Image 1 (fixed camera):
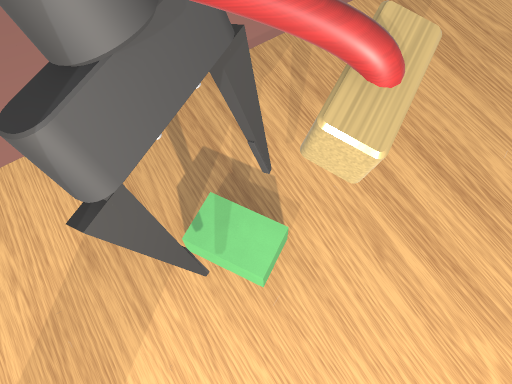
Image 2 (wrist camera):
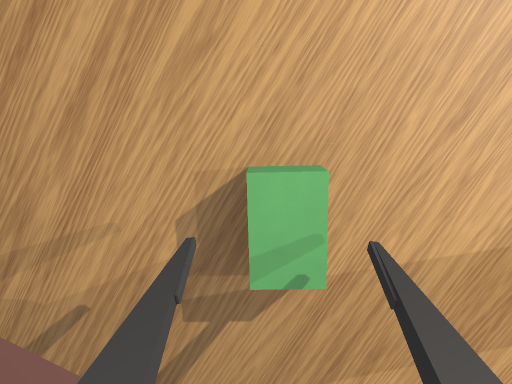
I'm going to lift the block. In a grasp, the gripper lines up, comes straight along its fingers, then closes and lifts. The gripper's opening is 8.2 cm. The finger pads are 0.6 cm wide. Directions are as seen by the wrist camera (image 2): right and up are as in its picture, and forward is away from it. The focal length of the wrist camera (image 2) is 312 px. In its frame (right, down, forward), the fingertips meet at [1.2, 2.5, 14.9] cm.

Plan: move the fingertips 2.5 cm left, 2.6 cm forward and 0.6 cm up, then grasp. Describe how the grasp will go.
A finger hits the block on the way in.

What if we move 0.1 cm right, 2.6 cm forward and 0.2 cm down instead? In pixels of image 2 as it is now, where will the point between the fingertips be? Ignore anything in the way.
[279, 238]

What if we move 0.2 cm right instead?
[285, 243]

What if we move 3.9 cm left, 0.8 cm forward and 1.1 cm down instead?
[202, 261]
